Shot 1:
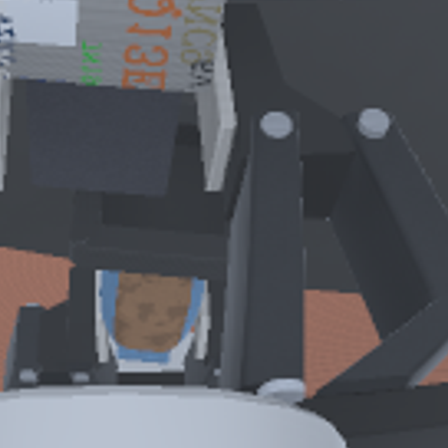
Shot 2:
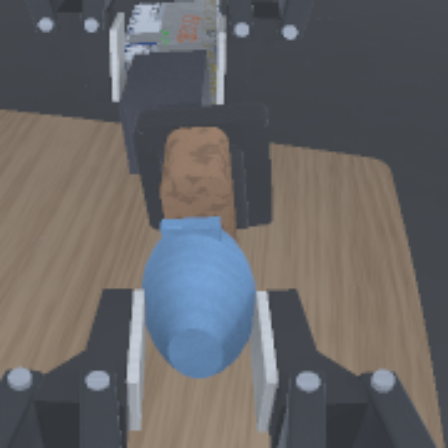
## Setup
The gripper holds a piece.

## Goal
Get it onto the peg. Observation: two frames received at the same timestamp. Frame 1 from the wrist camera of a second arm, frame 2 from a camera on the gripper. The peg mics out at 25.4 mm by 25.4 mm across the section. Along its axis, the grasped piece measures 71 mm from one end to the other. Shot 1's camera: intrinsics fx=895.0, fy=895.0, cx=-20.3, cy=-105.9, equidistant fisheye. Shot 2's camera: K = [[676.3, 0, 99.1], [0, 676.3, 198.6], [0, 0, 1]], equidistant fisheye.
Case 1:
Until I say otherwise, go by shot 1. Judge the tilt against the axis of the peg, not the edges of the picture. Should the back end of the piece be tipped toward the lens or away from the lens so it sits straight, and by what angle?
Toward the lens, 2°
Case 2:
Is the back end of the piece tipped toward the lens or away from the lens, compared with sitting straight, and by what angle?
Away from the lens, 2°
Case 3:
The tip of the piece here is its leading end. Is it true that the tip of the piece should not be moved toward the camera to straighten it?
Yes
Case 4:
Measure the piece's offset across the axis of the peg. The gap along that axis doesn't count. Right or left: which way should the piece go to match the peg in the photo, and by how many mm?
Left, 13.9 mm
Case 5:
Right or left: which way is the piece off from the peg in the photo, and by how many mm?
Right, 13.9 mm
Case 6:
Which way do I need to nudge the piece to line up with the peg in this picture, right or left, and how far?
Left, 13.9 mm
